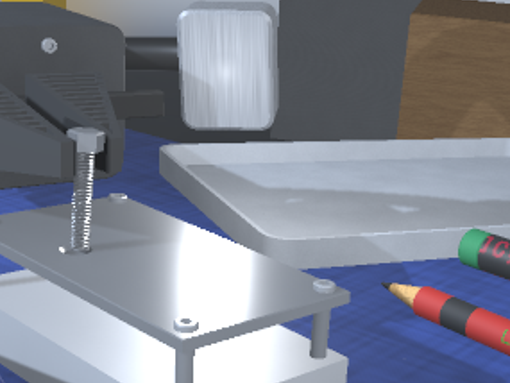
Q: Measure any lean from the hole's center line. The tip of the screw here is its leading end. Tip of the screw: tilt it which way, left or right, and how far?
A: 3° to the right
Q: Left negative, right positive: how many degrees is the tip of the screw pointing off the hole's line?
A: -3°
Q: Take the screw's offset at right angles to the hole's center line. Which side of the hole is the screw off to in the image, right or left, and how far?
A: Right, 1.2 mm
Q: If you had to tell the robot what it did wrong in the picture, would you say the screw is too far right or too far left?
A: I'd say it's too far right.
